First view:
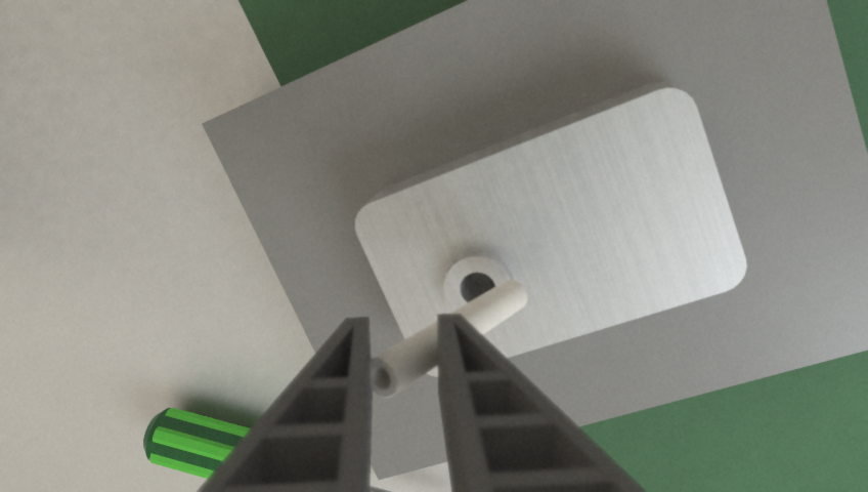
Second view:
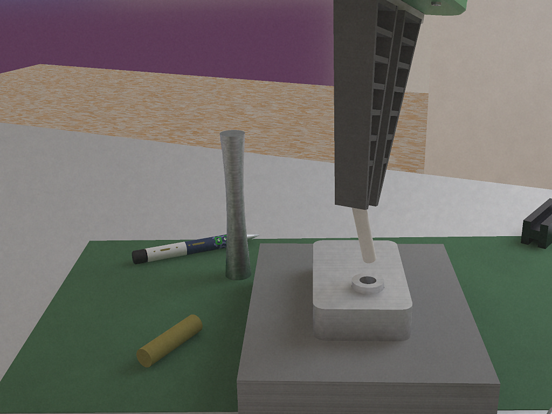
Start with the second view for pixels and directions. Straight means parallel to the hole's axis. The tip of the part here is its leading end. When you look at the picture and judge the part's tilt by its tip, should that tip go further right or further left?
The tip should go further left.

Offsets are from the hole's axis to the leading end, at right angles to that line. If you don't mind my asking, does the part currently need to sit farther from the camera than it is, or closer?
closer

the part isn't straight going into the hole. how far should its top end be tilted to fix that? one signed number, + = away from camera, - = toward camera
+21°

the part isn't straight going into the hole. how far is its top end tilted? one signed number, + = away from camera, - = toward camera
-21°
